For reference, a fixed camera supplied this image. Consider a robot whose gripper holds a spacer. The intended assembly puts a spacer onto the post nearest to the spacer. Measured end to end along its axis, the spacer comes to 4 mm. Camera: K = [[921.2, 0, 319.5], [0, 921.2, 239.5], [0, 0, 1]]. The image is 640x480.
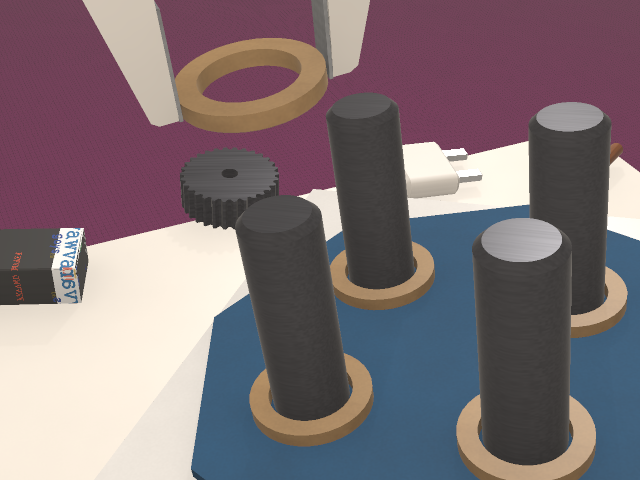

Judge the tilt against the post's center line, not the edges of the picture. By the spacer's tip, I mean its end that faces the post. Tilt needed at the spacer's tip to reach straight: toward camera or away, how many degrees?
Toward, 5°

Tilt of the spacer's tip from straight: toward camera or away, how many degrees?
Away, 5°
